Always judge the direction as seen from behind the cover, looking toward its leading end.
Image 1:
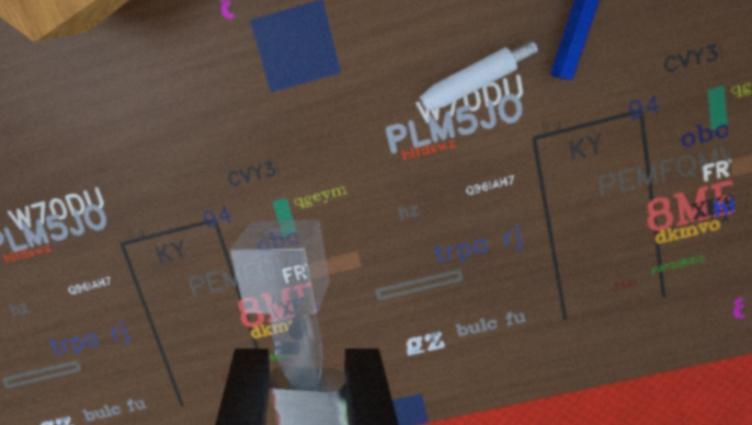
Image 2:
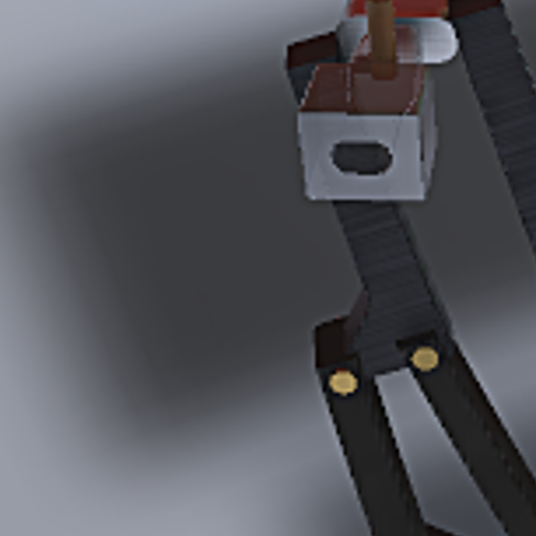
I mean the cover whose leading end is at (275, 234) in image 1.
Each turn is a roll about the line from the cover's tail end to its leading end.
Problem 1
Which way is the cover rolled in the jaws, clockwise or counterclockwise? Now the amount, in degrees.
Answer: 14.8° counterclockwise
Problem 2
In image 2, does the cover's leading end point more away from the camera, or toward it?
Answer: toward
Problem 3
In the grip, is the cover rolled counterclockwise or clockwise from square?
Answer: counterclockwise
